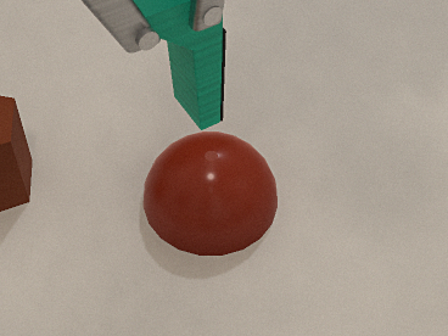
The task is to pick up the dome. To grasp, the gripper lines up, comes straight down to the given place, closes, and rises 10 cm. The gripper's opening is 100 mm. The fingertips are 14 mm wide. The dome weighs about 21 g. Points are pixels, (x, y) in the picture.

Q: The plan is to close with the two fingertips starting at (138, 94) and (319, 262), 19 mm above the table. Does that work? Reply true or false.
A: false
